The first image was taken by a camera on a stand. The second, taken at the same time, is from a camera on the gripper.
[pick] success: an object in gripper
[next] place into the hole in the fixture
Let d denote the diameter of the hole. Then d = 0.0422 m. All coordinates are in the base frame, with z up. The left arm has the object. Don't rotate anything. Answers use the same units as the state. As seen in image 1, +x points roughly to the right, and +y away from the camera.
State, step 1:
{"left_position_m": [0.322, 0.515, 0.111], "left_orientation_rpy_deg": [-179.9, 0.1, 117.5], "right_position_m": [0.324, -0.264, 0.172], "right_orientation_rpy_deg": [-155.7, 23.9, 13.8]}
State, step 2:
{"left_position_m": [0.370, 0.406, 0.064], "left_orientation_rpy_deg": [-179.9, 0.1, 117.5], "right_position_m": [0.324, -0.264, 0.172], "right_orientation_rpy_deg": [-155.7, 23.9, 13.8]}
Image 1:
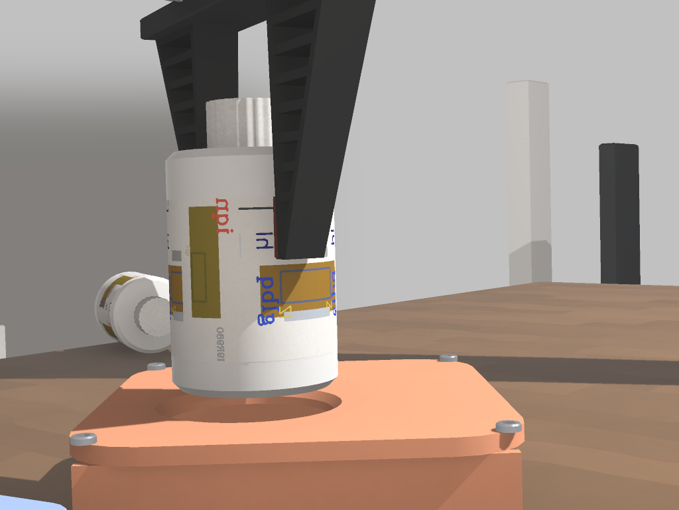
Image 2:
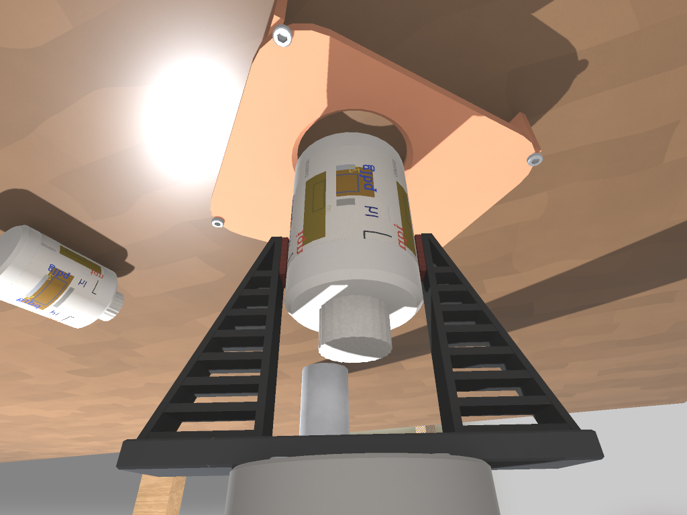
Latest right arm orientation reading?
[-155.7, 23.9, 13.8]
